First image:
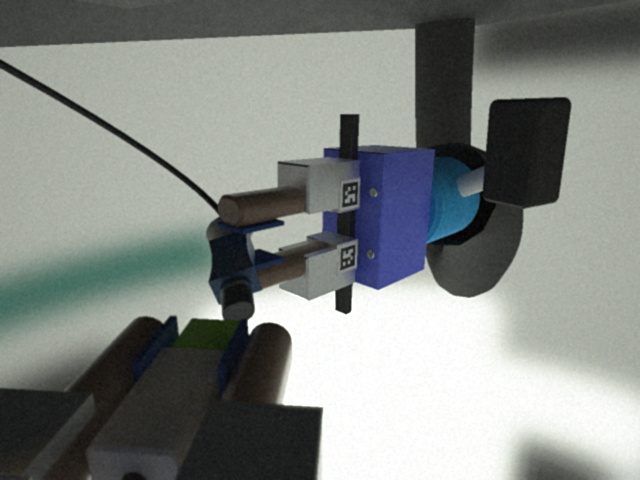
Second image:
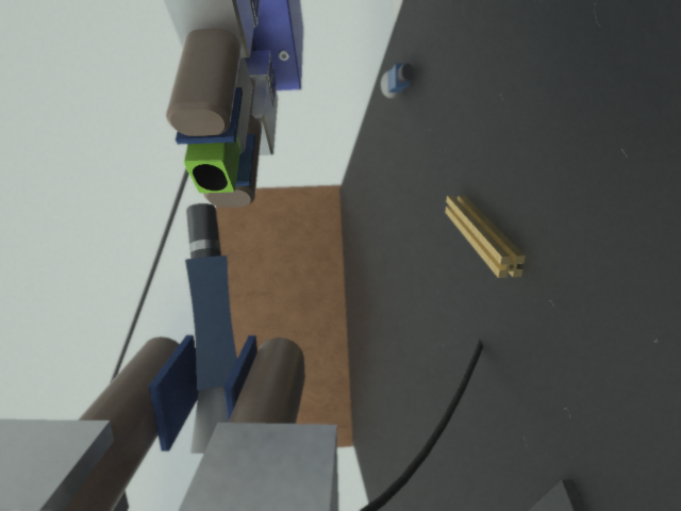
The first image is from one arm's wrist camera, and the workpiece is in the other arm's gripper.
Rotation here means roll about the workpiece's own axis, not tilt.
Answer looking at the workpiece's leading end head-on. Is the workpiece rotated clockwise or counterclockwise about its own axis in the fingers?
counterclockwise
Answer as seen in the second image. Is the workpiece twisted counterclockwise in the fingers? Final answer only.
no
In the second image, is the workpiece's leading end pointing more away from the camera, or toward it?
away
